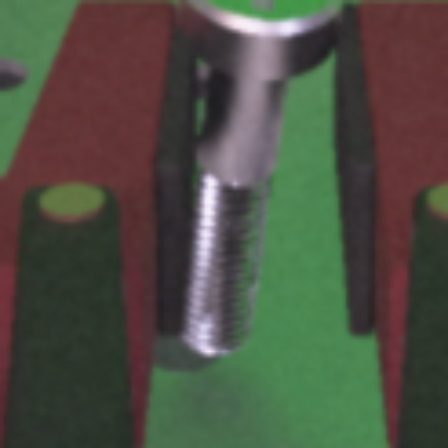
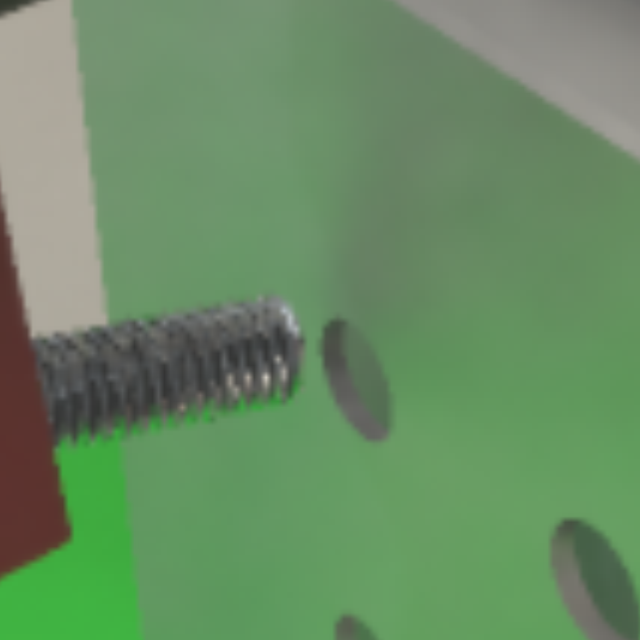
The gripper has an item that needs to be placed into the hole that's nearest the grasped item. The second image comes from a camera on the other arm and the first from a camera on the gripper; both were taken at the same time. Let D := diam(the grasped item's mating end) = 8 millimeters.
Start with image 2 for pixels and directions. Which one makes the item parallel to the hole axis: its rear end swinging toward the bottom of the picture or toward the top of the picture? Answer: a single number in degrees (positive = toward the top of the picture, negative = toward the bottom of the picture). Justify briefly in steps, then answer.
Tip at (282, 347)
10 mm back along its center line: (150, 373)
If it were straight, that would be at (156, 397)
The difference has a component of 23.9 px toward the top of the picture
At about 14.85 px/mm, that's 23.9 / 14.85 = 1.6 mm
Its rear end leans asin(1.6 / 10) = 9° that way, so its tip points toward the bottom of the picture
=> -9
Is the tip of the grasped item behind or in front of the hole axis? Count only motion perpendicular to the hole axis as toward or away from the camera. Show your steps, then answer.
Image 2: tip at (282, 347), hole at (356, 380)
Image 1: tip at (212, 327), hole at (180, 343)
Let g be the gap along the axis, d the offset away from image 2's camera, and s the offset downward in image 2
s ≈ -4.1 mm
In image 2 it looks 3.9 mm out along the axis: 0.9 g + 0.43 d + 0.01 s = 3.9
In image 1 it looks 3.2 mm across the axis (right is positive): 0.79 d - 0.61 s = 3.2
Solving: g = 4.0 mm, d = 0.9 mm
=> behind
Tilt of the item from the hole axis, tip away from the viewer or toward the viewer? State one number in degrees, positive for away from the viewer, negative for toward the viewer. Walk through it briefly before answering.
If it were straight, the item would be seen about 66° from end-on
It's seen about 65° from end-on
Its rear end leans 66 - 65 = 1° toward the viewer, so its tip points away from the viewer
=> +1
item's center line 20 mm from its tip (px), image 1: (234, 175)
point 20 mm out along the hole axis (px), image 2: (102, 484)
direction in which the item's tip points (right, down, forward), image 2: [0.84, -0.16, 0.52]
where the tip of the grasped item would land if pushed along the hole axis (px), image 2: (329, 329)
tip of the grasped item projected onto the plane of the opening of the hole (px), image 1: (211, 360)
